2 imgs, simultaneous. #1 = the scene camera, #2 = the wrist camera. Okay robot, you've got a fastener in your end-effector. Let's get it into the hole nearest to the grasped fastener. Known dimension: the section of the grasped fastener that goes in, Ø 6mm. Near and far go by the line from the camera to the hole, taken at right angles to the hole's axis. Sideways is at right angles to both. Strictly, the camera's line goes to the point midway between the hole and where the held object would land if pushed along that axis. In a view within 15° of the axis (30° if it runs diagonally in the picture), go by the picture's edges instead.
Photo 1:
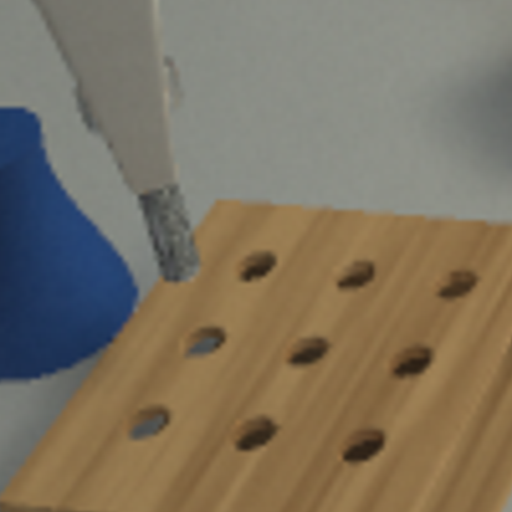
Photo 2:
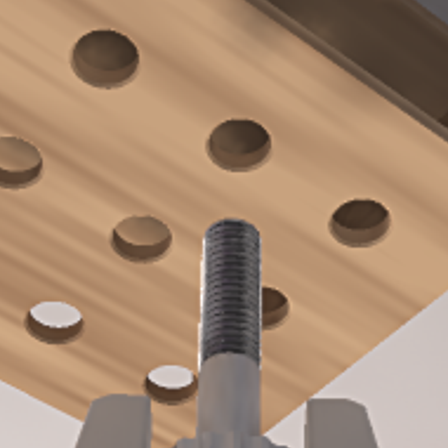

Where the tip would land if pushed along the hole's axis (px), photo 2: (232, 146)

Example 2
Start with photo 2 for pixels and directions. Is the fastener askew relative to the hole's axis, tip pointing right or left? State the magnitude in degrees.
1° right

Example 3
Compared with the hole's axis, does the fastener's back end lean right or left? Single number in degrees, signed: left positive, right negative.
1
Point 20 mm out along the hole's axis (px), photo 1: (172, 241)
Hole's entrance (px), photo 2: (240, 145)
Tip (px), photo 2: (232, 238)
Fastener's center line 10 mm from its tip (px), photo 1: (166, 220)
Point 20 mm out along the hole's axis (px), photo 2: (239, 274)
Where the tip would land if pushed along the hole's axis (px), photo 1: (203, 342)

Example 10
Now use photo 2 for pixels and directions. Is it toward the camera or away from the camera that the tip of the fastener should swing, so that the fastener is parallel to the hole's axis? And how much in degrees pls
0°
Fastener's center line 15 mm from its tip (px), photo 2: (230, 346)
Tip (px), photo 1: (181, 271)
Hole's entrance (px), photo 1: (202, 340)
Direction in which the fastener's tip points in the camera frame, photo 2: [0.00, -0.74, 0.67]
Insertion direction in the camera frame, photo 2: [-0.01, -0.74, 0.67]
